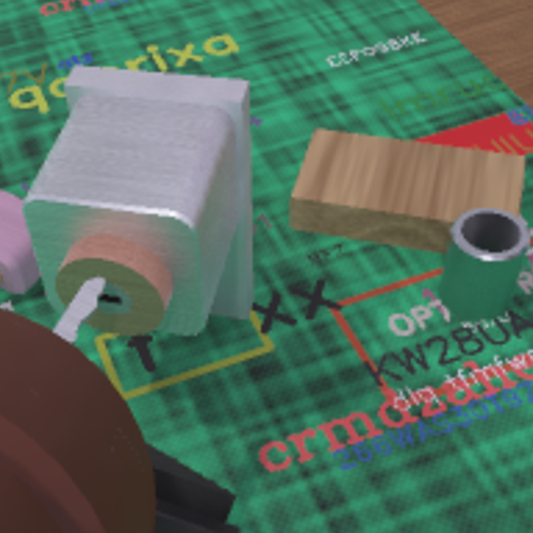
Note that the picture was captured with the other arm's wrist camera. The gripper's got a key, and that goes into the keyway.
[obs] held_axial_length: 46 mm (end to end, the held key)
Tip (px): (101, 281)
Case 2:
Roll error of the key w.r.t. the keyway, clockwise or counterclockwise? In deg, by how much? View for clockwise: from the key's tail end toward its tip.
Unclear from this view: probably between 29.0 deg clockwise and 16.0 deg counterclockwise. I'd look again from closer, or from another side.
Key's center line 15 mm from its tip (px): (74, 323)
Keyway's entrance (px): (109, 298)
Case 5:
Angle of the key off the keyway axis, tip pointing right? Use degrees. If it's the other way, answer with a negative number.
7.8
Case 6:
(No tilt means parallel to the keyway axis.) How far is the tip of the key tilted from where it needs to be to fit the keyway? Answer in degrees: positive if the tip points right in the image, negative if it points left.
+7.8°
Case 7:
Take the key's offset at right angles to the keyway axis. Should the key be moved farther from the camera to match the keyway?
Yes
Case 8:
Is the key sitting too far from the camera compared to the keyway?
No
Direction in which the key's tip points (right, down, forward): [0.39, -0.71, 0.59]
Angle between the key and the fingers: 41.5 deg
